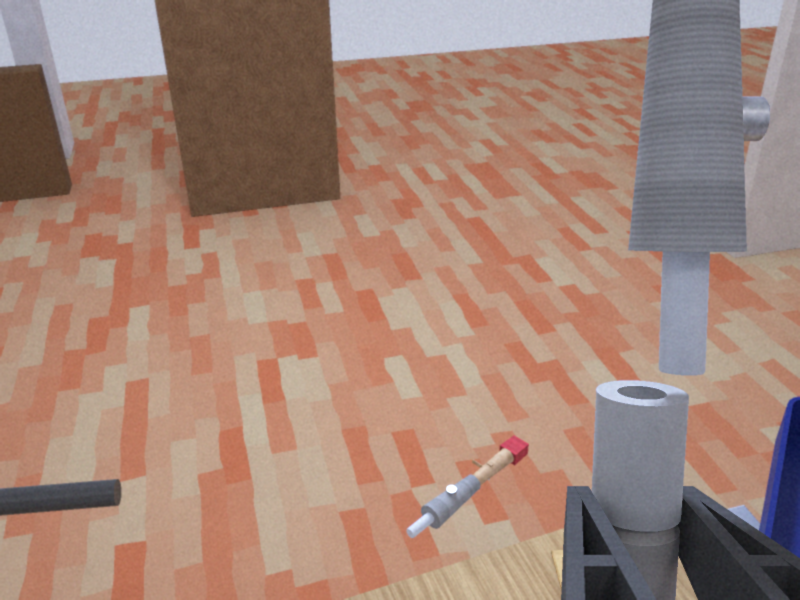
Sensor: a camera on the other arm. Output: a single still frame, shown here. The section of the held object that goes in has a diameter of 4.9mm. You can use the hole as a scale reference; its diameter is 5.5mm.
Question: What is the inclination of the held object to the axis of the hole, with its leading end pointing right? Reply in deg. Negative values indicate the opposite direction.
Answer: 1
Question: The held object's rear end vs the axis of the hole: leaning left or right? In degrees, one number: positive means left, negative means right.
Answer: 1
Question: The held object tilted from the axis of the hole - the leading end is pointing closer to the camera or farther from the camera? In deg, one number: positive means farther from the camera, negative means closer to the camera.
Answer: -5
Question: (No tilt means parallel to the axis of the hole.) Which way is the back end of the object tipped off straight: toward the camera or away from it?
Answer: The back end is tipped away from the camera.
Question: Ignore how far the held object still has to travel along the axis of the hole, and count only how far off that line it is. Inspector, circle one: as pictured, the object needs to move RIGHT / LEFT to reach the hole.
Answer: Left
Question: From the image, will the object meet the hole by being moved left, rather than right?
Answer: Yes
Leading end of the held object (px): (681, 371)
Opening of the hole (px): (641, 392)
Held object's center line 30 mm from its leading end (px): (691, 99)
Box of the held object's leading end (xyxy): [658, 367, 705, 375]
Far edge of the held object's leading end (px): (681, 368)
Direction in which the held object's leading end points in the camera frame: [0.00, 1.00, 0.08]
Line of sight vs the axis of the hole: 74°
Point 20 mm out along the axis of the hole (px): (651, 217)
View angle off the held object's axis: 81°
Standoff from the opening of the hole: 0.0029 m
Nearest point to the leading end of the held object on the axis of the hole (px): (643, 368)
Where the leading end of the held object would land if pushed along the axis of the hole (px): (680, 396)
